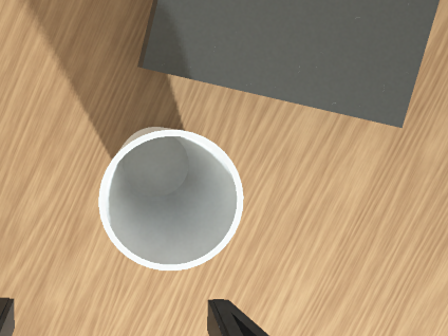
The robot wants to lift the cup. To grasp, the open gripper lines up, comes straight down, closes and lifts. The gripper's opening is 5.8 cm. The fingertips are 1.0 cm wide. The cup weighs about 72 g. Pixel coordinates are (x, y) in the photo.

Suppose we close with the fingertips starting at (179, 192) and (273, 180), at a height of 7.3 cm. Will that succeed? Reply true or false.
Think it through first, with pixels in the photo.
Way in: clear.
The fingers overlap it by 2.2 cm from their tips.
Width at the pads: 0.6 cm
Once gripped, the pads press on it about 5° from head-on.
Weight: about 72 g
Center of mass: (161, 178), 3.8 cm horizontally from the middle of where it's gripped
The pads can hold that.
Answer: true
